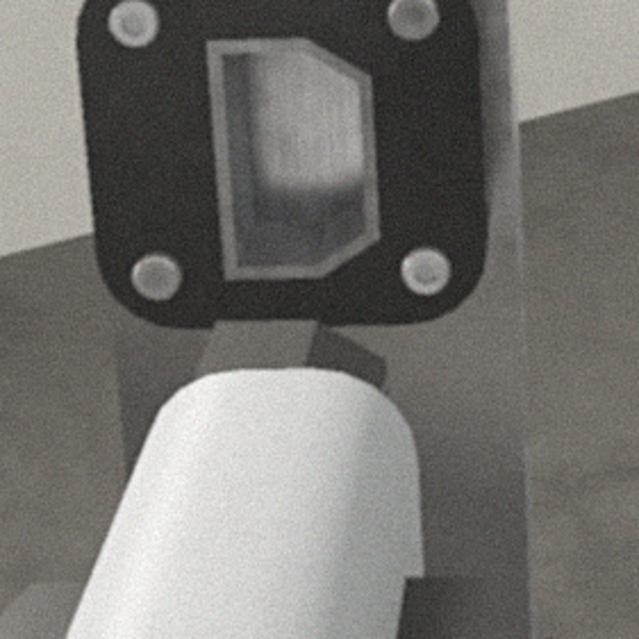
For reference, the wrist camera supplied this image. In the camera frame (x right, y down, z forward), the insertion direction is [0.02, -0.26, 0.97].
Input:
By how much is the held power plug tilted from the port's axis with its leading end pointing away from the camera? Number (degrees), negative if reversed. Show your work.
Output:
If it were straight, the held power plug would be seen about 30° from end-on
It's seen about 30° from end-on
Its tail end leans 30 - 30 = 0°
So: 0

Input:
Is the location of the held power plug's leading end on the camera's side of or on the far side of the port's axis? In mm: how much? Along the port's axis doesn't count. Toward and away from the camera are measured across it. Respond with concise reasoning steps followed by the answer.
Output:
Leading end at (309, 450), port at (295, 160)
Gap along the axis ≈ 43.4 mm
Pushed straight in, it lands at (370, 204)
Its miss has a component of 21.1 px away from the camera
Scale that way ≈ 10.65 px/mm
Offset = 21.1 / 10.65 = 2.0 mm
So: 2.0 mm to the far side

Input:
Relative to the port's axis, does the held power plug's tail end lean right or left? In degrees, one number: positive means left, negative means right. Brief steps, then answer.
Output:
Leading end at (309, 450)
10 mm back along its center line: (289, 531)
If it were straight, that would be at (289, 531)
The difference has a component of 0.0 px left
At about 16.13 px/mm, that's 0.0 / 16.13 = 0.0 mm
Its tail end leans asin(0.0 / 10) = 0° that way
So: 0

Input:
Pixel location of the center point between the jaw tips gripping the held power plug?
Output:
(261, 619)

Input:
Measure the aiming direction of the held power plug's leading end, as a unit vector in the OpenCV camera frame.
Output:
[0.02, -0.26, 0.97]

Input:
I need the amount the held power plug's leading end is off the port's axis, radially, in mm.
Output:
7.6
